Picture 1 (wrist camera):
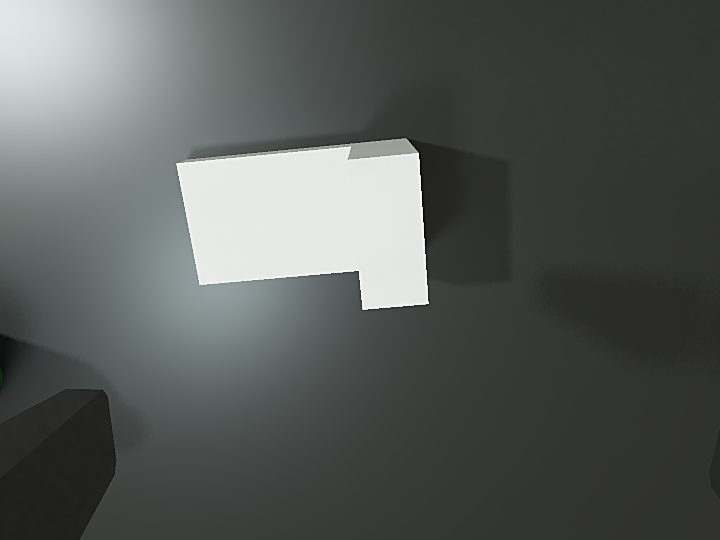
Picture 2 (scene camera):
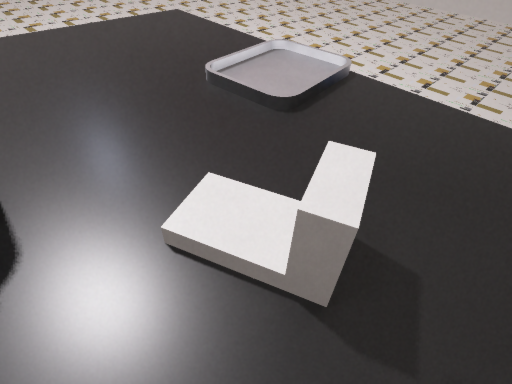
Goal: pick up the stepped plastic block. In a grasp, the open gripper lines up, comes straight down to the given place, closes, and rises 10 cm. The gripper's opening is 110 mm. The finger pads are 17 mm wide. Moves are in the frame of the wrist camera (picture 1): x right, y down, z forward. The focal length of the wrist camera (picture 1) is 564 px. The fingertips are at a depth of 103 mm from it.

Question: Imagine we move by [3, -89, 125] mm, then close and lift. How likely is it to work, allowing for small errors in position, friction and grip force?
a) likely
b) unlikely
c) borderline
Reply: c

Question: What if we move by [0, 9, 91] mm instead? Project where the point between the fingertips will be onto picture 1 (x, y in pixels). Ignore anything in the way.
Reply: [388, 384]

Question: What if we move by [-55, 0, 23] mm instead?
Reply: [159, 404]
